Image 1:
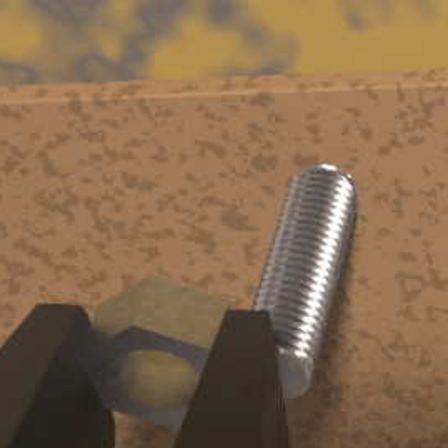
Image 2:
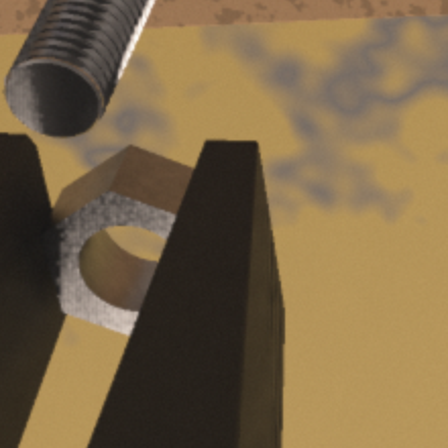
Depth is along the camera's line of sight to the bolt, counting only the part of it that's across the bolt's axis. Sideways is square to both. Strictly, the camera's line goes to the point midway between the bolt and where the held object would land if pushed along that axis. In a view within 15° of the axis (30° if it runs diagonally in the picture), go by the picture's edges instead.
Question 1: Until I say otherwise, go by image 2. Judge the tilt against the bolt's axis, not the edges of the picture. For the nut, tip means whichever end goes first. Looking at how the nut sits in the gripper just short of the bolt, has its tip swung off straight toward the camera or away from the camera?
Its tip has swung 3.8° away from the camera.

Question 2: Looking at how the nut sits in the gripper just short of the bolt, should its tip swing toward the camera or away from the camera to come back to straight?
Its tip should swing 3.8° toward the camera.

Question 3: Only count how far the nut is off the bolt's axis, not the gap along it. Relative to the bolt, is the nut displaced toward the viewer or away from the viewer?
Away from the viewer

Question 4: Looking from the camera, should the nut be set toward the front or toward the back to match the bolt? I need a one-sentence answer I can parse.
It should be set toward the front.

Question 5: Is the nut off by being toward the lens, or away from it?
Away from the lens, 4.9 mm.

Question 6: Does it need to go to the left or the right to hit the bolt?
left

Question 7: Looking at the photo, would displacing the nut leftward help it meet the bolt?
Yes

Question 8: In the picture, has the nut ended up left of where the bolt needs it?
No
